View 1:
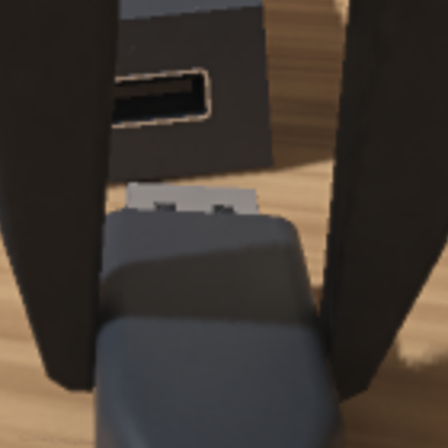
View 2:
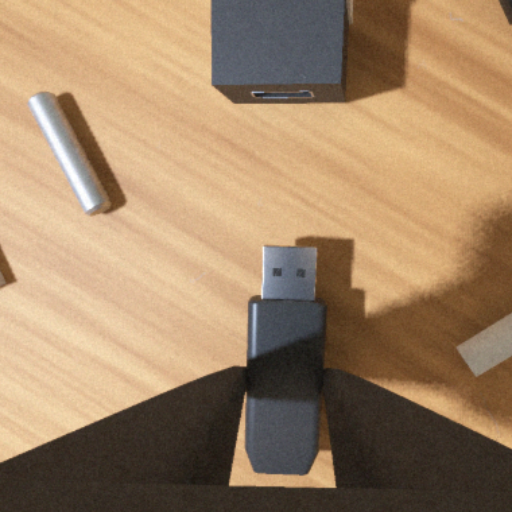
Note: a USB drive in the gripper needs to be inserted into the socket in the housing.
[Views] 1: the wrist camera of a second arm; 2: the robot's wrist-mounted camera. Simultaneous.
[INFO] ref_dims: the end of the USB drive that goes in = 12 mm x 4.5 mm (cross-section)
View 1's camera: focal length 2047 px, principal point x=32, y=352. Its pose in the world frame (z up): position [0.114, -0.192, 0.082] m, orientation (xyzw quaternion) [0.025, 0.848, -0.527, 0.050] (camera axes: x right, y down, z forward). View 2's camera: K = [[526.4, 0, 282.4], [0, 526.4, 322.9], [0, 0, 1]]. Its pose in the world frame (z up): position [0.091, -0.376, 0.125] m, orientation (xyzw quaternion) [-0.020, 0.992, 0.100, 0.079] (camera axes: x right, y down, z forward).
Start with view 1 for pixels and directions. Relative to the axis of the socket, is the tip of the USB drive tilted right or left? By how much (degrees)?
1° right
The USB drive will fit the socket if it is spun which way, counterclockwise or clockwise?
counterclockwise
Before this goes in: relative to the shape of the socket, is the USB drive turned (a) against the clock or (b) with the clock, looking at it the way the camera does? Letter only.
b
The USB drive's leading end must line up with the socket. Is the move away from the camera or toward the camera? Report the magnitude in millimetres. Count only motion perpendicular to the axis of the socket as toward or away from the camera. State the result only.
0 mm
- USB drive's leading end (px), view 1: x=189, y=207
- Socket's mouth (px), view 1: x=148, y=99
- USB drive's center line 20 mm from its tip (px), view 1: x=200, y=297
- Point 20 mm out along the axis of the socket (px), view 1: x=156, y=166
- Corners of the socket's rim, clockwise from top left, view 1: x=89, y=83, x=204, y=72, x=207, y=115, x=93, y=126
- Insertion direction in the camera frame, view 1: [0.01, -0.44, 0.90]
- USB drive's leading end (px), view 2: x=290, y=246
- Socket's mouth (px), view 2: x=282, y=94
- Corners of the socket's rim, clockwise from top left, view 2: x=251, y=92, x=310, y=91, x=312, y=96, x=256, y=97
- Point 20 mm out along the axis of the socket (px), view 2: x=280, y=191
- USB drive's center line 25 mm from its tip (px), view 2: x=285, y=354
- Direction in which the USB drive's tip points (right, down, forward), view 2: [0.04, -0.98, -0.20]
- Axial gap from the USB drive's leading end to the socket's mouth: 32 mm
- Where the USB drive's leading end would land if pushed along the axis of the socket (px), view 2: x=294, y=94
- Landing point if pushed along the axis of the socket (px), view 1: x=172, y=94
